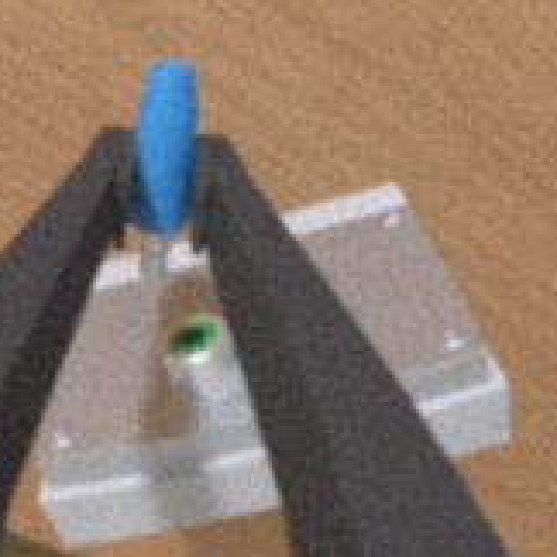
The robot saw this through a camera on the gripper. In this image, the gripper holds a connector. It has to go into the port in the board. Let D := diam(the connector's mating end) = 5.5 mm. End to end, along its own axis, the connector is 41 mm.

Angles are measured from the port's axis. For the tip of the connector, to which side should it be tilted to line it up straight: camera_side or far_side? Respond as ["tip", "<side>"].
["tip", "far_side"]
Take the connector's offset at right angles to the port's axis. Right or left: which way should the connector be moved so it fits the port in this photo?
right
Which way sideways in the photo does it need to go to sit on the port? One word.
right
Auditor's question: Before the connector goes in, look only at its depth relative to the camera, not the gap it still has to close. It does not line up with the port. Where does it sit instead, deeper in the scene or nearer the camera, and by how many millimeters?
Deeper in the scene, 5.4 mm
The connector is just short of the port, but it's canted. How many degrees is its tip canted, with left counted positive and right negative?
+23°
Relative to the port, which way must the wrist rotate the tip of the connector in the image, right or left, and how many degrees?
Right, 23 degrees
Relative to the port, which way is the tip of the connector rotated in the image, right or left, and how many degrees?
Left, 23 degrees
